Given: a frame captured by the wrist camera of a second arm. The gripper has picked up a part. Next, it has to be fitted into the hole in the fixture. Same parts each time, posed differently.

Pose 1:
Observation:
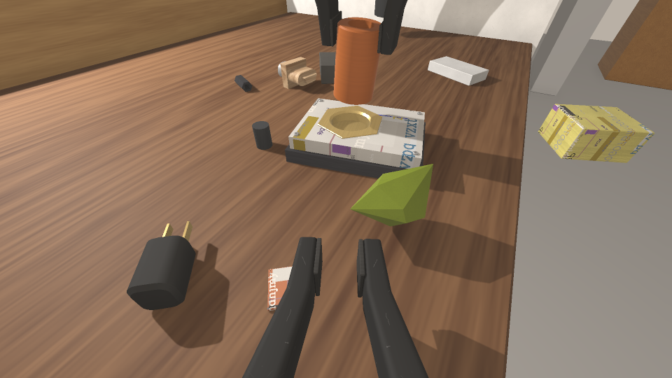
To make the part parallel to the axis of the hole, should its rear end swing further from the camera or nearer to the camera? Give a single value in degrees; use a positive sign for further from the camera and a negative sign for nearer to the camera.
4

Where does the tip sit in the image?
(353, 94)

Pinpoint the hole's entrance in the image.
(350, 120)

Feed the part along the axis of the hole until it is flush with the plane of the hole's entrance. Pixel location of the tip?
(351, 116)

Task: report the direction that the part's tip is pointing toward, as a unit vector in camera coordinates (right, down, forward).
[-0.06, 0.68, 0.73]

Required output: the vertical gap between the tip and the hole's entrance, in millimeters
23

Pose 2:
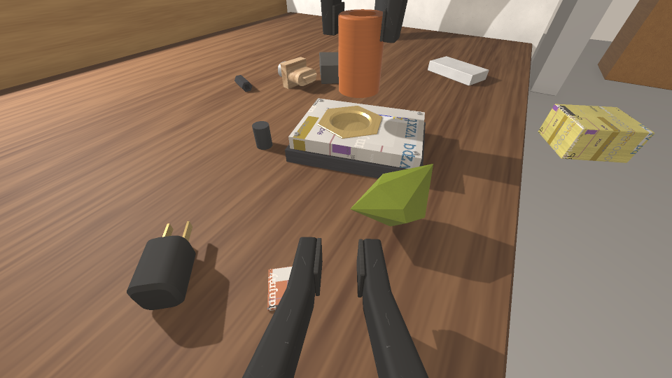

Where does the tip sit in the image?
(358, 89)

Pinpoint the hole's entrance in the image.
(350, 120)

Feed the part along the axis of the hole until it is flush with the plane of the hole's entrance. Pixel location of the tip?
(356, 118)

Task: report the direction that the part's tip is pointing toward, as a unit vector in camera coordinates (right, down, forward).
[0.01, 0.73, 0.68]

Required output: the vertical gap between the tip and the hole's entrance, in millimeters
30

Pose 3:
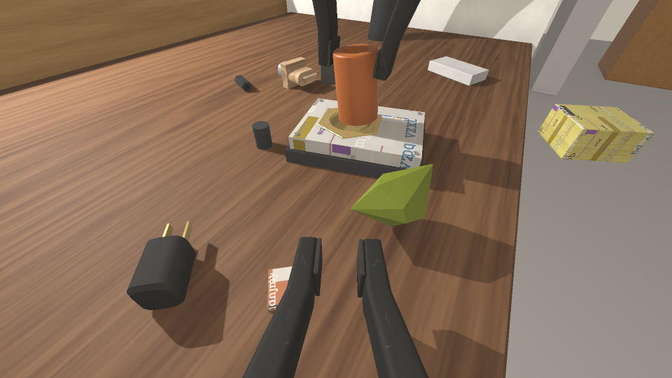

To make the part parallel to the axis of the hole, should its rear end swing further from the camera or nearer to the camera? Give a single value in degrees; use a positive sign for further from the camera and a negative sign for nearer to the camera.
-1

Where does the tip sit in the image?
(358, 116)

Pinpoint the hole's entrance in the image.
(350, 120)

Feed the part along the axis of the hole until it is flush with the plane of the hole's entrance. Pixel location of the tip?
(357, 121)

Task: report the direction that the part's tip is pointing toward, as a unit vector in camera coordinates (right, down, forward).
[0.10, 0.74, 0.66]

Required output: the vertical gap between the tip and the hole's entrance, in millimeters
6

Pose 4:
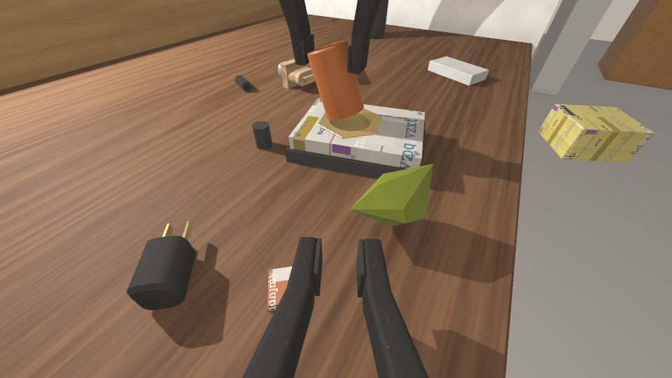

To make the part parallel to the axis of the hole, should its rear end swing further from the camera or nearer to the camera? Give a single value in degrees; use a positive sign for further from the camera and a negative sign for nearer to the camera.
-10

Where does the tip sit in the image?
(345, 112)

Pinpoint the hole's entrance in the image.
(350, 120)

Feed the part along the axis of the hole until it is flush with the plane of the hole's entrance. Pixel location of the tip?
(345, 118)

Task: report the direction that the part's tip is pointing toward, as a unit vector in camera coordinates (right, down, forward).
[0.28, 0.81, 0.51]

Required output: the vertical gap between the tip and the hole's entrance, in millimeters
7

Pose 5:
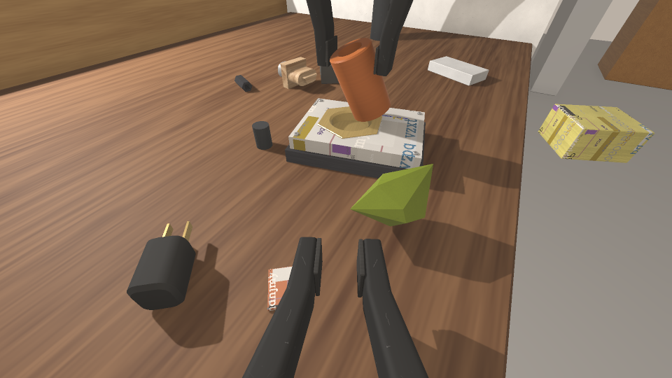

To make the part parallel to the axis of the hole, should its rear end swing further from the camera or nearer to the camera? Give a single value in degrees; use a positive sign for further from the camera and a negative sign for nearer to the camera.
5

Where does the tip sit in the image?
(371, 109)

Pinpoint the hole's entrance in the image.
(350, 120)

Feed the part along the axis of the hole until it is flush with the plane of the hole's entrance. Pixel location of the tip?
(370, 119)

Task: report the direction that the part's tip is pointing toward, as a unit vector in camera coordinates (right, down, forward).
[0.40, 0.64, 0.66]

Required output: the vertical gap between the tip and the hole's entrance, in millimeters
10

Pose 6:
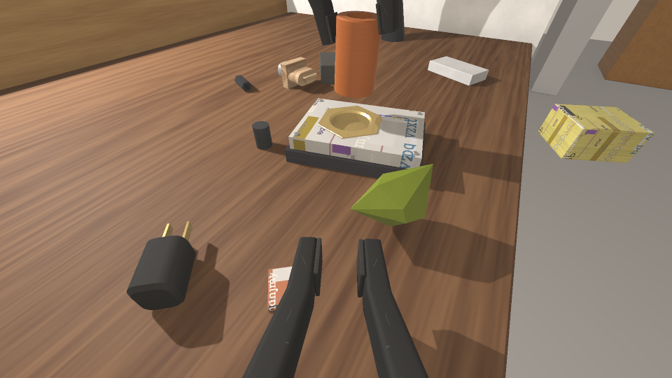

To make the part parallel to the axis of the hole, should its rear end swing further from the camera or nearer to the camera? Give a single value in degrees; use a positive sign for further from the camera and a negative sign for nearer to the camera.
1

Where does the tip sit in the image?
(354, 89)

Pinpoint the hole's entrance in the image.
(350, 120)

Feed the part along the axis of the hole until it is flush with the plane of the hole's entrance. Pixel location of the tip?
(352, 116)

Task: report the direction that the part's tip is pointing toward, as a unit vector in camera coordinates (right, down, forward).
[-0.03, 0.72, 0.69]

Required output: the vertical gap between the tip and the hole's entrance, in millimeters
28

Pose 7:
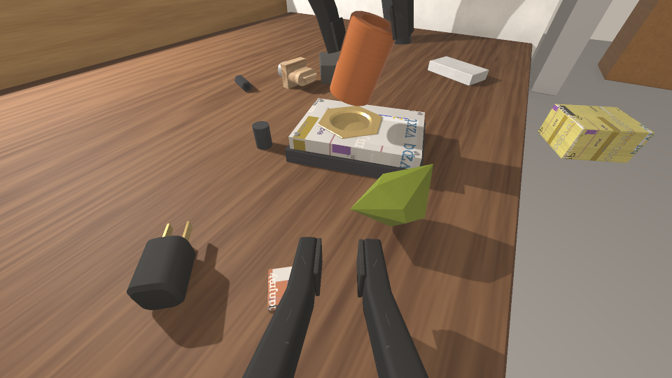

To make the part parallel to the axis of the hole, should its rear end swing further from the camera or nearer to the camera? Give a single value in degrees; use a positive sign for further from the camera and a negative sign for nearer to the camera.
5

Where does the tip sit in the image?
(350, 93)

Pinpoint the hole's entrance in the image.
(350, 120)

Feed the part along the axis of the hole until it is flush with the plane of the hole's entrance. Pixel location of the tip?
(348, 123)

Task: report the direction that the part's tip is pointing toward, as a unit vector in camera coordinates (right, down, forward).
[-0.28, 0.63, 0.72]

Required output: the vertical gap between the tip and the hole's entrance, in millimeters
30

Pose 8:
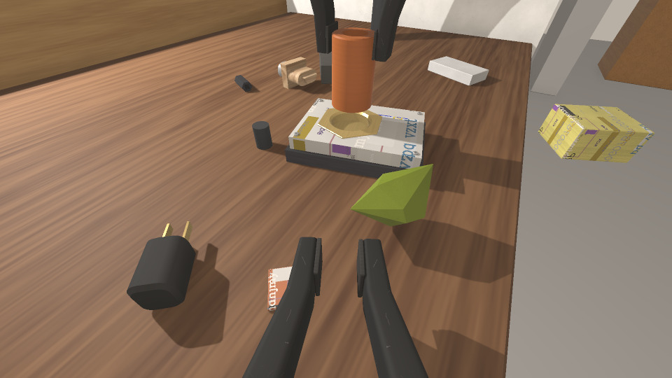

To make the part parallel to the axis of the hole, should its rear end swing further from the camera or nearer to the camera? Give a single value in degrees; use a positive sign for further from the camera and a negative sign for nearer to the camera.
0

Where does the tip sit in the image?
(351, 103)

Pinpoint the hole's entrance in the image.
(350, 120)

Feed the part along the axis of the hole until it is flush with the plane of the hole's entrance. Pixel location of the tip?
(350, 120)

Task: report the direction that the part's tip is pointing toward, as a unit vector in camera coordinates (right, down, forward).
[-0.01, 0.73, 0.68]

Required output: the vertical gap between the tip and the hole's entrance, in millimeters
17
